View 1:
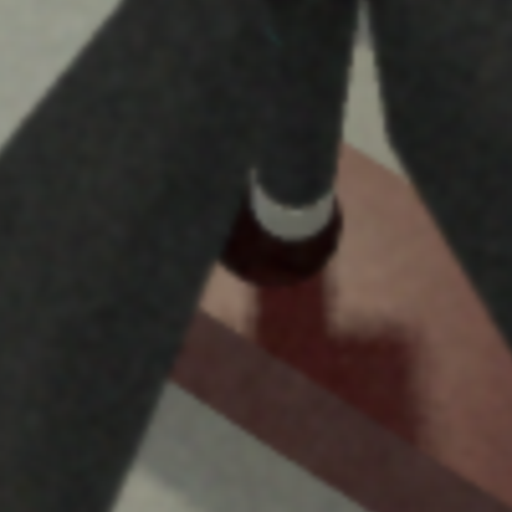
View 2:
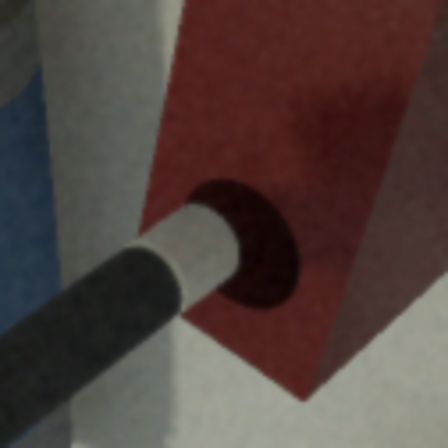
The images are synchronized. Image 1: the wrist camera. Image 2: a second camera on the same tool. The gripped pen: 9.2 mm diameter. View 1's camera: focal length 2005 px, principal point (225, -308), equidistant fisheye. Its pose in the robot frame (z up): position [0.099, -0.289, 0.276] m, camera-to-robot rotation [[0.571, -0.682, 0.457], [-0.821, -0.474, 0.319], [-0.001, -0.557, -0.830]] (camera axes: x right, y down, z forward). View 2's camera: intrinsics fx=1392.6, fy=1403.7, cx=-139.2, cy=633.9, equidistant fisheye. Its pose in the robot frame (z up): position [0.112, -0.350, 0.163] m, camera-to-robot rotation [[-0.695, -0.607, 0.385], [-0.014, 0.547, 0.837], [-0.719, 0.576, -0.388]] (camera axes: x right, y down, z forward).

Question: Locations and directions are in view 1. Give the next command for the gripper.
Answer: It's lined up and straight, so slide it straight in.
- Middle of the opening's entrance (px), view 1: (273, 222)
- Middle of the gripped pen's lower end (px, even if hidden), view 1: (292, 204)
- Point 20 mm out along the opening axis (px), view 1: (277, 164)
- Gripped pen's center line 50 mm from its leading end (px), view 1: (307, 30)
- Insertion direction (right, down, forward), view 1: [0.00, 0.56, 0.83]
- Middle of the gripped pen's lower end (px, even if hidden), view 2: (210, 238)
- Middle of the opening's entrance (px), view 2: (239, 245)
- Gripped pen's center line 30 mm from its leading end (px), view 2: (35, 366)
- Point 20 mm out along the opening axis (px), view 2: (132, 325)
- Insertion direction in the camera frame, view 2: [0.72, -0.58, 0.39]
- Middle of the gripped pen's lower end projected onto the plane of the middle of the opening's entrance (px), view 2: (225, 227)
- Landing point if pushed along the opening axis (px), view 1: (292, 212)
